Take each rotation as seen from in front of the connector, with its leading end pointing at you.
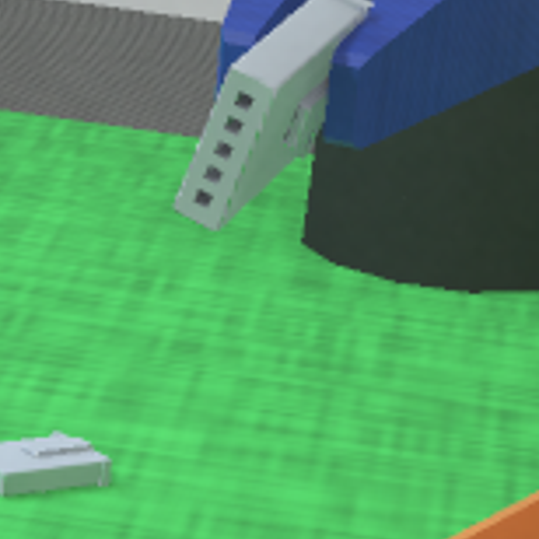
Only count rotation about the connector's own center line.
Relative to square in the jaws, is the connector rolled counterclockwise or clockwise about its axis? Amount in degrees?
clockwise, 16 degrees
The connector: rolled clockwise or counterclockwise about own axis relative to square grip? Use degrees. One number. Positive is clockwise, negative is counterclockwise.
16
